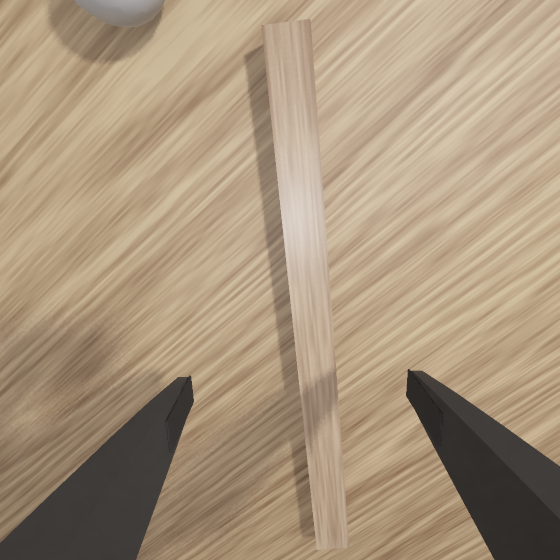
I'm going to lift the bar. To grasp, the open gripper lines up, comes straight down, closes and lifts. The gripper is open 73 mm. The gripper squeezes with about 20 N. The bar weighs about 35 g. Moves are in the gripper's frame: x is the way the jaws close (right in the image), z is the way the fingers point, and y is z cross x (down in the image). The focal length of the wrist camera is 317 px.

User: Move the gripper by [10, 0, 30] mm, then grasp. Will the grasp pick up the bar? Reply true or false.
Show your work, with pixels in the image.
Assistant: Open fingertips: [233, 348] and [402, 343]
Their height above the table: 17 mm
Way in: clear.
Between the pads: nothing. They close 3 mm short of it.
Answer: false
